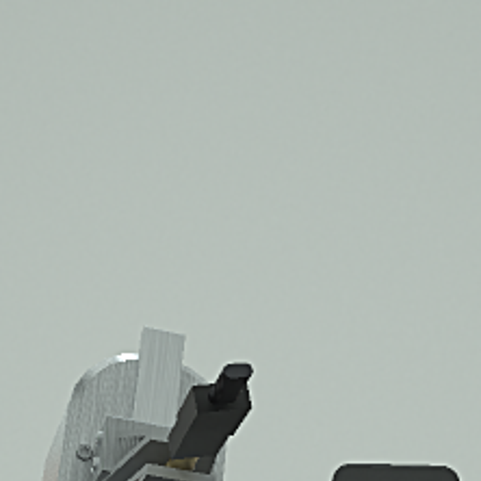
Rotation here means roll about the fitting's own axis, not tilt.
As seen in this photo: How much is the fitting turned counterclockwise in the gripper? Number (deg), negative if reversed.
17

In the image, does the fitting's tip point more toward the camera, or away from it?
toward

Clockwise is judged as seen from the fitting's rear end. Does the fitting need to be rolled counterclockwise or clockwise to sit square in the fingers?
counterclockwise
